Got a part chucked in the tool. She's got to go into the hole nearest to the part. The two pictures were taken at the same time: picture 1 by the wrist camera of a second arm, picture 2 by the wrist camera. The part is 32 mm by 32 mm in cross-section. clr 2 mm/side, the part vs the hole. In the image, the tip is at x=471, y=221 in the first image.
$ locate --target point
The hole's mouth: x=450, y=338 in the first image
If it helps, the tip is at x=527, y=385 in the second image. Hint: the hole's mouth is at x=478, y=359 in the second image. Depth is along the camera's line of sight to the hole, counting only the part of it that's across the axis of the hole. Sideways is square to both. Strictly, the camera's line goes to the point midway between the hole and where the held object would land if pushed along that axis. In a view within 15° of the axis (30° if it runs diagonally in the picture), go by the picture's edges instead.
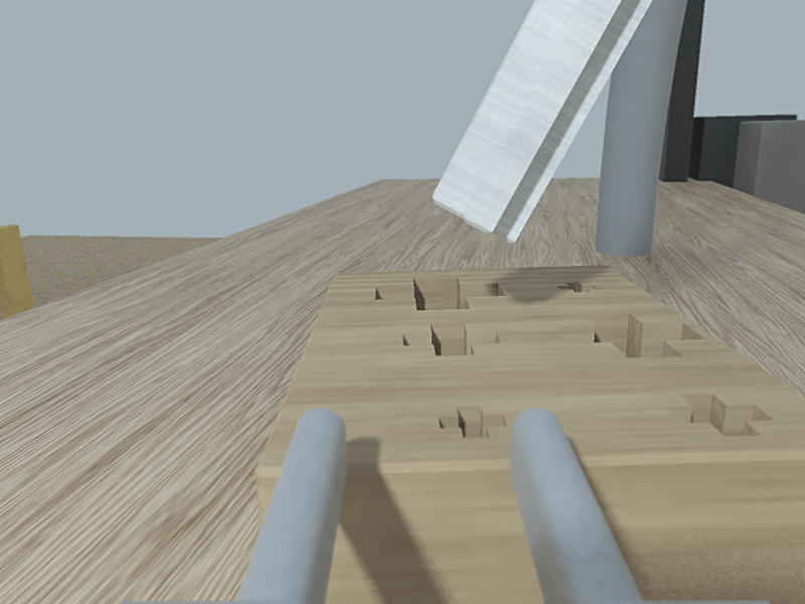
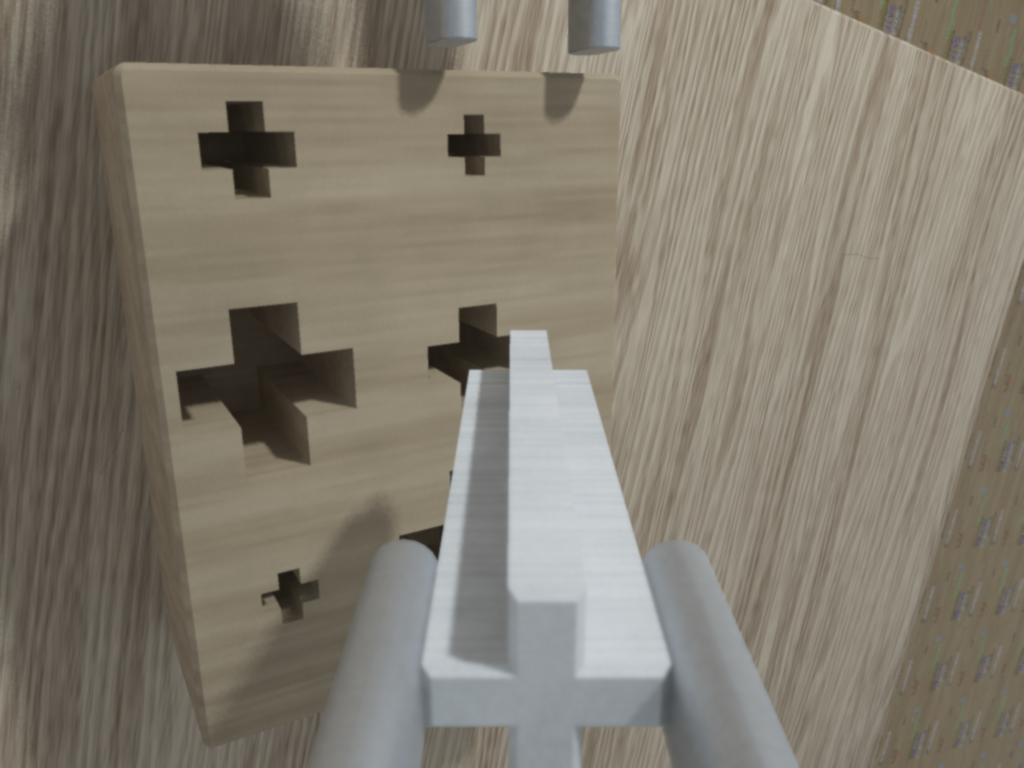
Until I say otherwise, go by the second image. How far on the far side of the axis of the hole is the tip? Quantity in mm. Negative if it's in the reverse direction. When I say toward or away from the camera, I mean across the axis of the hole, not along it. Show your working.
The second image: tip at x=527, y=385, hole at x=478, y=359
The first image: tip at x=471, y=221, hole at x=450, y=338
Let g be the gap along the axis, d the offset away from the second image's camera, and s the offset downward in the second image
s ≈ 0.2 mm
In the second image it looks 15.4 mm out along the axis: 0.51 g + 0.86 d = 15.4
In the first image it looks 40.8 mm out along the axis: 0.94 g + 0.15 d + 0.3 s = 40.8
Solving: g = 44.7 mm, d = -8.6 mm
Answer: -8.6
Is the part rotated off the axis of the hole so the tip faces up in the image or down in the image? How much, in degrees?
15 degrees up
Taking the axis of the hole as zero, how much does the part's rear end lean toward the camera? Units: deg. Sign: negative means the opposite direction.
25
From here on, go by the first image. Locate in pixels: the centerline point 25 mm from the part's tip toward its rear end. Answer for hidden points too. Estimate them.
x=506, y=157
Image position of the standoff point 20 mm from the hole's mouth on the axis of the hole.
x=450, y=286
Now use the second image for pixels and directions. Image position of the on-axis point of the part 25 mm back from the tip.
x=529, y=416
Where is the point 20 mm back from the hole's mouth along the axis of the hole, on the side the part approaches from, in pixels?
x=508, y=374
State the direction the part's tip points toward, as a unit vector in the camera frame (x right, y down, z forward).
[0.00, -0.30, 0.95]
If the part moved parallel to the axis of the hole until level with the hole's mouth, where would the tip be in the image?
x=458, y=350
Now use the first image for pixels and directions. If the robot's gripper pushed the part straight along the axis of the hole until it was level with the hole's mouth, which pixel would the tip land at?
x=470, y=341
